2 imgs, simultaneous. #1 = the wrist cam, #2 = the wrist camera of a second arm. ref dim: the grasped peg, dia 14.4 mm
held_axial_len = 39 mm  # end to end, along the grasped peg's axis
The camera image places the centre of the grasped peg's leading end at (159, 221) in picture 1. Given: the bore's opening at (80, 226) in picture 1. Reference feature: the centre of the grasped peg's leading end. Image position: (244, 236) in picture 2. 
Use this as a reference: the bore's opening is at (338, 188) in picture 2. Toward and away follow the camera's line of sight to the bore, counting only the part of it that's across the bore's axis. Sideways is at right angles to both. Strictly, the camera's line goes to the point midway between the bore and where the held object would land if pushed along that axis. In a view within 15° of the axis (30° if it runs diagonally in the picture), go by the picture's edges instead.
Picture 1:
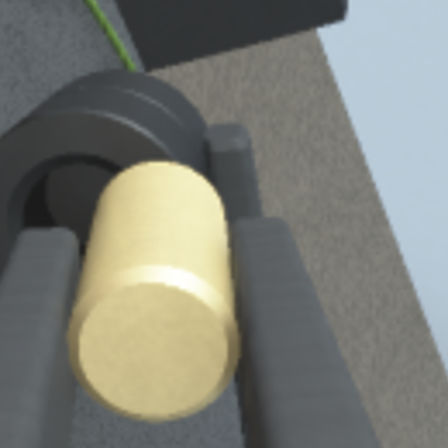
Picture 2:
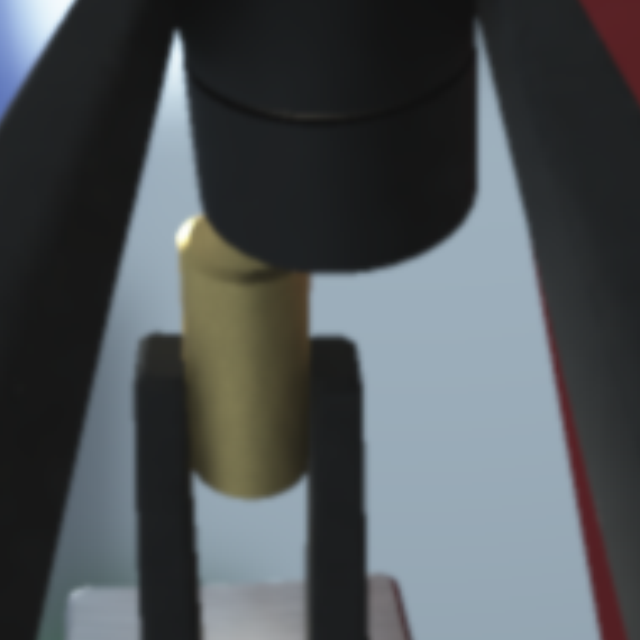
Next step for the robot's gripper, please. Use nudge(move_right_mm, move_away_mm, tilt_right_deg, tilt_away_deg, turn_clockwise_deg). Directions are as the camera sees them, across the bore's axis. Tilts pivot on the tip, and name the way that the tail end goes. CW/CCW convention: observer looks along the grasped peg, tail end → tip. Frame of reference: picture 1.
nudge(-7.9, 7.3, -5, 0, 0)
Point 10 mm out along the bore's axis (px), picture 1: (66, 247)
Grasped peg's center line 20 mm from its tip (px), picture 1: (156, 278)
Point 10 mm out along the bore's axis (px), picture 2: (343, 257)
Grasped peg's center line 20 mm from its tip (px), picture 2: (247, 363)
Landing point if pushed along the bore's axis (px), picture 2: (237, 180)
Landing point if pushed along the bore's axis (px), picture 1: (166, 204)
